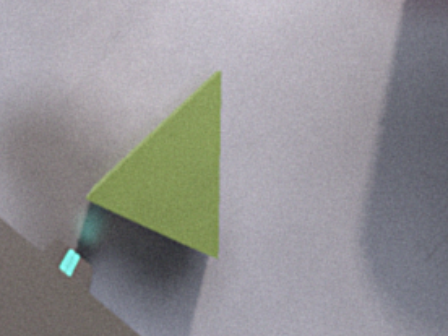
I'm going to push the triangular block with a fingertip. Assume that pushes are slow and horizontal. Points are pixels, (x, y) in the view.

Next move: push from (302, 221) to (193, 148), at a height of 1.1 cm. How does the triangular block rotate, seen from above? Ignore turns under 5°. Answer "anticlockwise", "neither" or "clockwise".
anticlockwise
